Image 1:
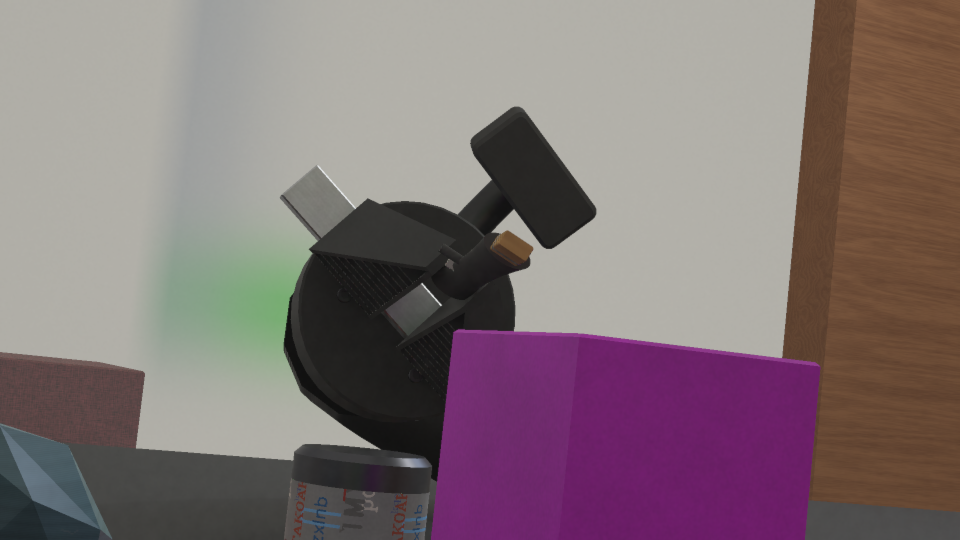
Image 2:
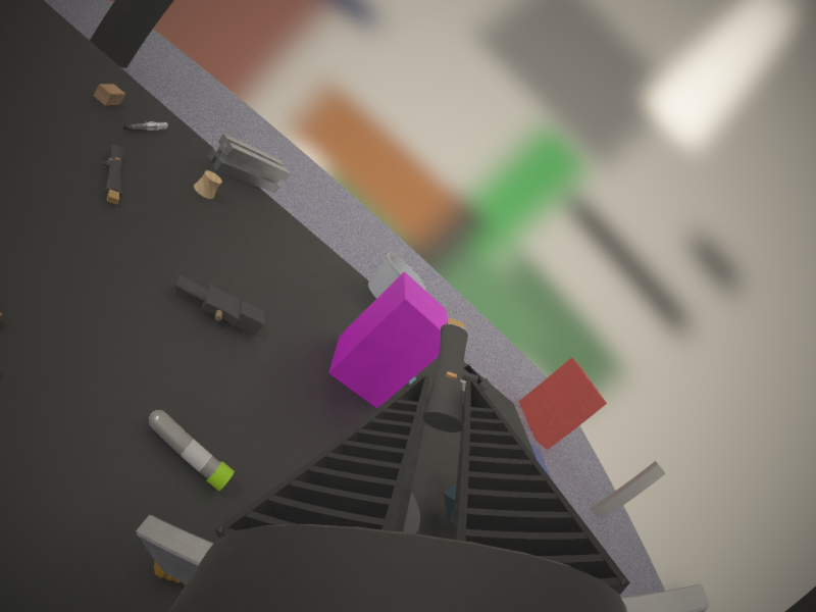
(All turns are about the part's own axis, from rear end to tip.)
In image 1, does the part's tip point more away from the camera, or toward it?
toward
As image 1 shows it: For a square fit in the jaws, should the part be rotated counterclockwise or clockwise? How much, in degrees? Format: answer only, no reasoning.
clockwise, 16°
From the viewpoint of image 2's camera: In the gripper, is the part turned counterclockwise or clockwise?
clockwise
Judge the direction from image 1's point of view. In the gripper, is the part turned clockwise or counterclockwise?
counterclockwise
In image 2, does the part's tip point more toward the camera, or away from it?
away
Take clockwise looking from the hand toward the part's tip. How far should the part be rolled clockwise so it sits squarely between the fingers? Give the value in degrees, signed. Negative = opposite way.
-16
